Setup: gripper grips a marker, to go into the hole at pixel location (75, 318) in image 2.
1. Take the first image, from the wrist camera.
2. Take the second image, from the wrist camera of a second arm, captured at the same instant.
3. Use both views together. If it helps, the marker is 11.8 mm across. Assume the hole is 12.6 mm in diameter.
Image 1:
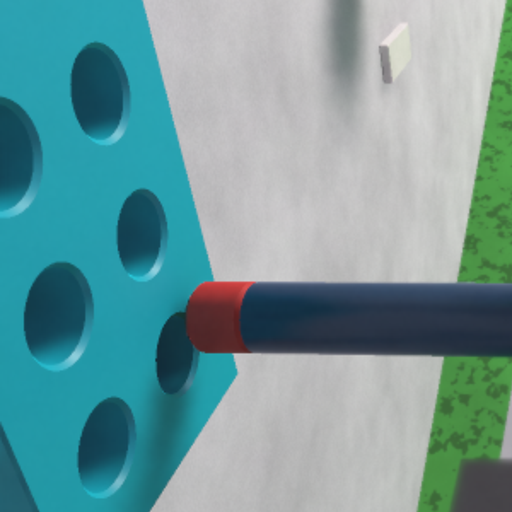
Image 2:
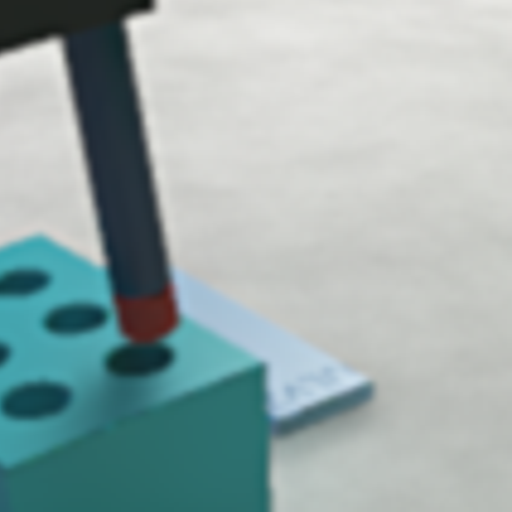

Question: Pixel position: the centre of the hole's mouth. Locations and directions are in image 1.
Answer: [143, 235]

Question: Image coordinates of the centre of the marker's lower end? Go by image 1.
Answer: [201, 316]

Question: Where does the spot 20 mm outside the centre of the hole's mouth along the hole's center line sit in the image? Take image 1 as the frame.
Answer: [276, 236]

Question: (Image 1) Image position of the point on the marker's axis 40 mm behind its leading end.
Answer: [437, 319]

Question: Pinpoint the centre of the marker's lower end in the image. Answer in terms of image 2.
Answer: [150, 330]

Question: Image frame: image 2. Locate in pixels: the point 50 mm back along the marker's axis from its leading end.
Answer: [101, 77]

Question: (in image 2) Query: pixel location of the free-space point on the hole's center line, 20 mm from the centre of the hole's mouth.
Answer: [64, 223]

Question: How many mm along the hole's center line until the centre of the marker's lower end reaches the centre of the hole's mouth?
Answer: 2 mm

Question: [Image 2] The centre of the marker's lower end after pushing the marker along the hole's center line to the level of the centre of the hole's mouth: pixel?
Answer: [151, 341]

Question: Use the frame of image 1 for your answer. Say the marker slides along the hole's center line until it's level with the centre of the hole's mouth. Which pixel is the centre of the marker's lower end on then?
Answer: [187, 316]

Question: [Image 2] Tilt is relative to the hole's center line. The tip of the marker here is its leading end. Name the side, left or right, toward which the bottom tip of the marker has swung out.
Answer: right

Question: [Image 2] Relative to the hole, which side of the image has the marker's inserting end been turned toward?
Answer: Right

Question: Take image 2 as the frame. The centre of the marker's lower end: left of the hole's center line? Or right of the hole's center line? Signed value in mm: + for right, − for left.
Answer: +14

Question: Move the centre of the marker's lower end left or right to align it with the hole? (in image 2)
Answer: left

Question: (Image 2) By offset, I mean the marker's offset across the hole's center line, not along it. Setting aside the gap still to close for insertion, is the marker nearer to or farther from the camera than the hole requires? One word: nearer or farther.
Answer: nearer

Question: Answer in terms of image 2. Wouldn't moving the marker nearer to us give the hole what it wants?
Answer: No

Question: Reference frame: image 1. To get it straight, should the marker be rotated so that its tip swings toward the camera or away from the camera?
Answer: Toward the camera

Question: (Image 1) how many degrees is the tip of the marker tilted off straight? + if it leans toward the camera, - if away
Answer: -6°

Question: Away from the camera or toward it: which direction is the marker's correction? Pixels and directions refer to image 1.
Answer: Toward the camera.

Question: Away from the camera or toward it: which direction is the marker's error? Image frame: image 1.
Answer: Away from the camera.
